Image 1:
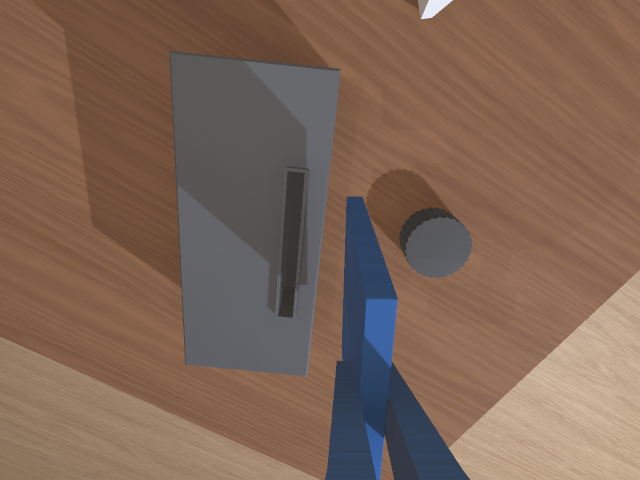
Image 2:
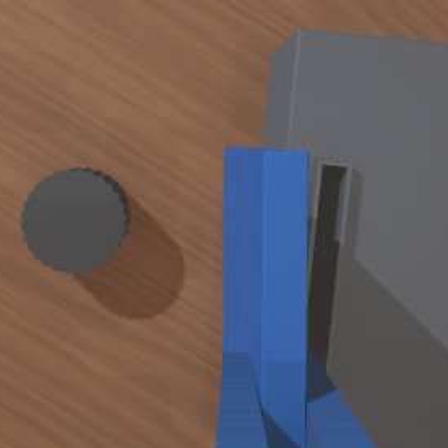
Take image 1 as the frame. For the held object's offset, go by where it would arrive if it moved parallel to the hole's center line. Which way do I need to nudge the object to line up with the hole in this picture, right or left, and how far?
Left, 26.1 mm
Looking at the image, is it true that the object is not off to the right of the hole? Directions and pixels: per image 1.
No
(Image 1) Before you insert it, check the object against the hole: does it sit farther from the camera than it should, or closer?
Farther
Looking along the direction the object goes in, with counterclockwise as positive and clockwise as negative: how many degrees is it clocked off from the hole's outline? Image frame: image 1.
5°
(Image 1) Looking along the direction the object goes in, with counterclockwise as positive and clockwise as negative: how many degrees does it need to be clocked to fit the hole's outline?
-5°
